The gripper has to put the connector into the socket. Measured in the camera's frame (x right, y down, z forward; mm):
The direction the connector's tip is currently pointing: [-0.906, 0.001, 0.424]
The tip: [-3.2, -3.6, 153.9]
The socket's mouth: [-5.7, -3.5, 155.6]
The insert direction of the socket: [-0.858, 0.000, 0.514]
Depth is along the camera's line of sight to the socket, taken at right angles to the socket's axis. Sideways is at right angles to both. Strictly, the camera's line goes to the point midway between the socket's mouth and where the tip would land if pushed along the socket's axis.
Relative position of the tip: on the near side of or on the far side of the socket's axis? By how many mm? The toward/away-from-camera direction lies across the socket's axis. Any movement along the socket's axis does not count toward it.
0.1 mm to the near side
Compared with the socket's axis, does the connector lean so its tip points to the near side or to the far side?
near side
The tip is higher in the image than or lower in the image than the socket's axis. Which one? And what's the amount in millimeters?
0.1 mm higher
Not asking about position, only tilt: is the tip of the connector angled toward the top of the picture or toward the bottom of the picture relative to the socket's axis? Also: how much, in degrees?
0°
